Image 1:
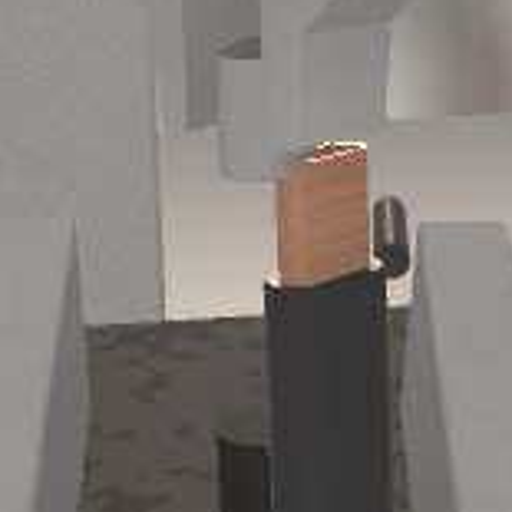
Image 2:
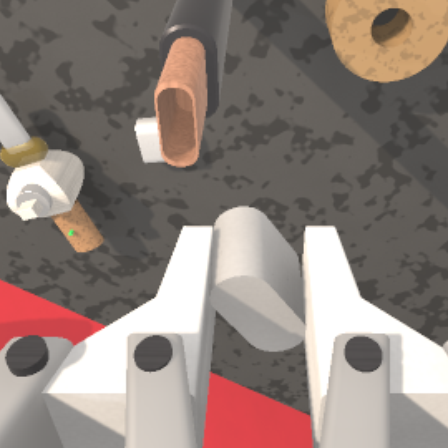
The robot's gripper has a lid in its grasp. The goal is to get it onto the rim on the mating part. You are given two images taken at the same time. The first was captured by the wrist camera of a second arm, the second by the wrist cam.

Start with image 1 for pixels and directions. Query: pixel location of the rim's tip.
(321, 152)

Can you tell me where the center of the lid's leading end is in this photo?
(269, 163)

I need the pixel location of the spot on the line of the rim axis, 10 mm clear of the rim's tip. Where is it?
(318, 84)

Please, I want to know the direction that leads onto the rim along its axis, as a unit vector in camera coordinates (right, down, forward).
[0.04, 1.00, 0.08]

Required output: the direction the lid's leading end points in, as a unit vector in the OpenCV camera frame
[0.02, 1.00, 0.10]

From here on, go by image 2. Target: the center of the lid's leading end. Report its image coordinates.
(257, 244)

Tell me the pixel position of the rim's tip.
(177, 126)

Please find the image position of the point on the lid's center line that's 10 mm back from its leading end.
(259, 288)

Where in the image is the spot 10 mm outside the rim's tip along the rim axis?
(168, 162)

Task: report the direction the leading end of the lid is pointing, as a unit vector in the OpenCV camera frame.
[-0.03, -0.54, 0.84]

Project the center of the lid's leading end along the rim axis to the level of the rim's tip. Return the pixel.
(257, 227)

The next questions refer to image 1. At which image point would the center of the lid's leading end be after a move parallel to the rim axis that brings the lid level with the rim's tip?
(270, 195)

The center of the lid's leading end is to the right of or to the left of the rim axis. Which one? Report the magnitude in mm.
7.2 mm left

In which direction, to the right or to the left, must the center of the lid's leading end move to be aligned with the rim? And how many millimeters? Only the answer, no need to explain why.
7.2 mm right

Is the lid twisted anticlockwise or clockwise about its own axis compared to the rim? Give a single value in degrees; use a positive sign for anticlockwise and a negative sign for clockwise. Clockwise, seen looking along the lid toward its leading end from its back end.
+32

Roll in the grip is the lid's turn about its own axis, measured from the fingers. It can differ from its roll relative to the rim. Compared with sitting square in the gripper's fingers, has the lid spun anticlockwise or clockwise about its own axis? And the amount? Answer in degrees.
32 degrees anticlockwise

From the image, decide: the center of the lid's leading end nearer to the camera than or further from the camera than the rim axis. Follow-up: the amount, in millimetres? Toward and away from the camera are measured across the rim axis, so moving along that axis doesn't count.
25.0 mm nearer

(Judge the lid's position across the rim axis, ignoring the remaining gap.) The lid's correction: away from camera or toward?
Away from the camera.

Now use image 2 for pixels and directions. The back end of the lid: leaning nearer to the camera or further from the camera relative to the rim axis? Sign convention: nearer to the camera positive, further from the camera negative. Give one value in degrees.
0
